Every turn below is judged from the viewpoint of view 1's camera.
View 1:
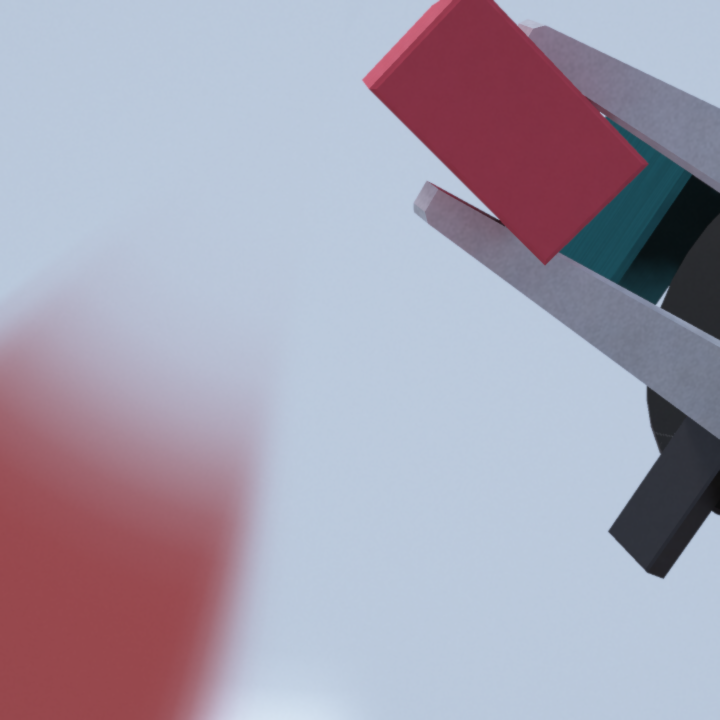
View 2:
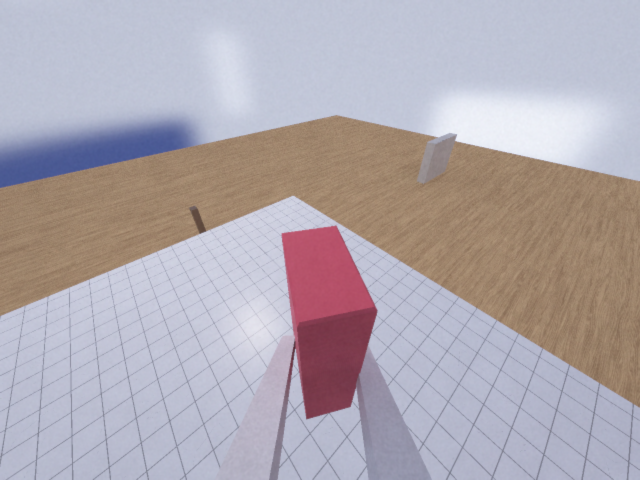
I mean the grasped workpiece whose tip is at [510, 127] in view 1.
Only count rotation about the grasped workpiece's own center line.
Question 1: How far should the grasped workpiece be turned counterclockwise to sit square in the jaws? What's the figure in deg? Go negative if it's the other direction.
14
